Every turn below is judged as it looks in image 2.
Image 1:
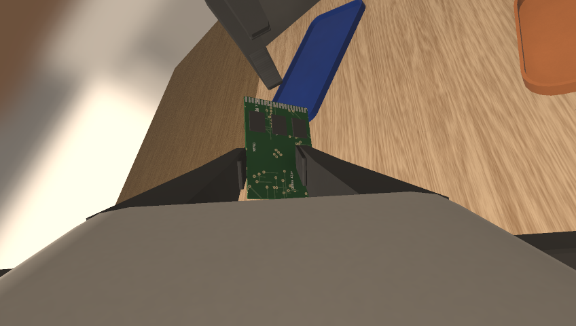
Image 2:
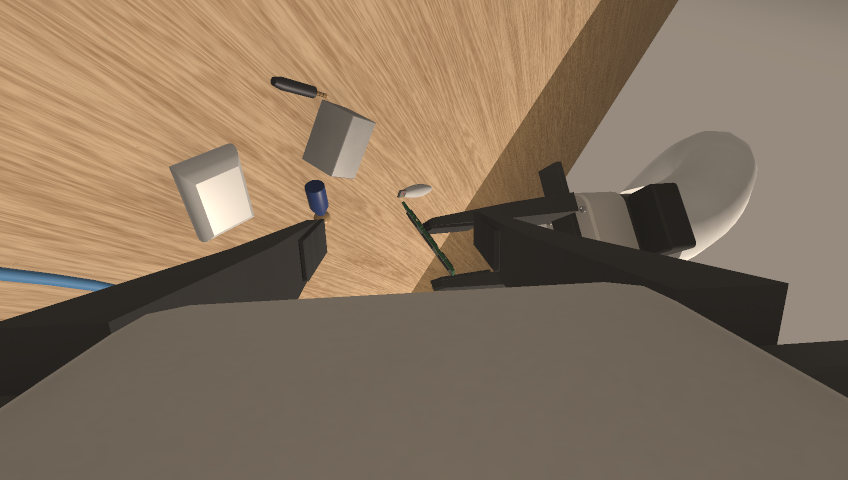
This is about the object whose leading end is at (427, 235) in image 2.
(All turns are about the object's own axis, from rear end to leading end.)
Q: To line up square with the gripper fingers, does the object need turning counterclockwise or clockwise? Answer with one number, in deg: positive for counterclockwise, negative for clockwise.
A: -24

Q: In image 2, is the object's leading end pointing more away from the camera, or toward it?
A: Toward
